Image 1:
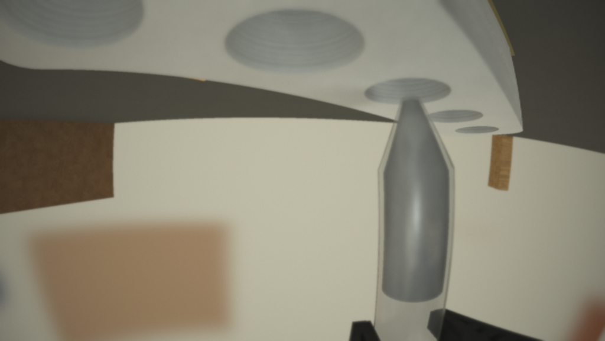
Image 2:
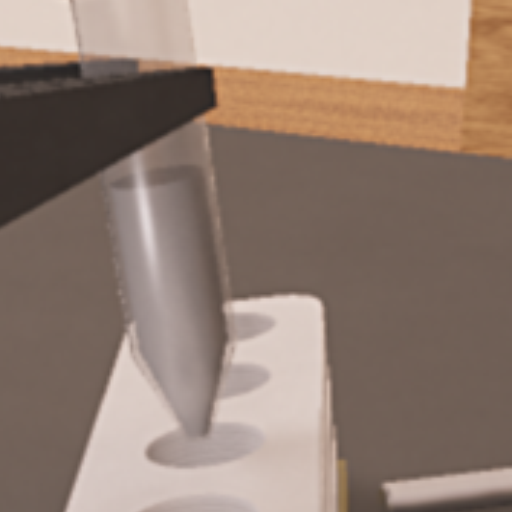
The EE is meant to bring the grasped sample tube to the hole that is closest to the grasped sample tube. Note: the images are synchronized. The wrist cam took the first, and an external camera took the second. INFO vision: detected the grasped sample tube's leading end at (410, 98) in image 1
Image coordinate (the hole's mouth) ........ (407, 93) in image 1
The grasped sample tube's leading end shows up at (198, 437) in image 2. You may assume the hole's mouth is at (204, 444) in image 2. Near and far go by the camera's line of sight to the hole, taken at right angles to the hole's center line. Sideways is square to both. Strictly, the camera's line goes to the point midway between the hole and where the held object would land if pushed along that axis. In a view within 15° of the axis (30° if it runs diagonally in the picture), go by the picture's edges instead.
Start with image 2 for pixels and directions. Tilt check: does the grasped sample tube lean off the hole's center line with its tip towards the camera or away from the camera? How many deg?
towards, 2°
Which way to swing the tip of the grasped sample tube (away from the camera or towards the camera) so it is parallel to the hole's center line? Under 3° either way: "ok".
ok
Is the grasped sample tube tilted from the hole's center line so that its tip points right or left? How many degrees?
right, 1°
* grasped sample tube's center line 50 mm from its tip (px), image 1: (412, 288)
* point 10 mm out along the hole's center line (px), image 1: (410, 130)
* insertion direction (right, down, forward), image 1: [0.00, -1.00, 0.00]
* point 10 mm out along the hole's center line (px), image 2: (198, 395)
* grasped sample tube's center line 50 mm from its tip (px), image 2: (156, 175)
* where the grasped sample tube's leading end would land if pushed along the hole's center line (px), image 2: (199, 446)
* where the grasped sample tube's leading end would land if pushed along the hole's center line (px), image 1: (409, 92)
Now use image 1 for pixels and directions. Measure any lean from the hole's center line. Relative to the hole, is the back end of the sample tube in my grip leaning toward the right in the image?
Yes
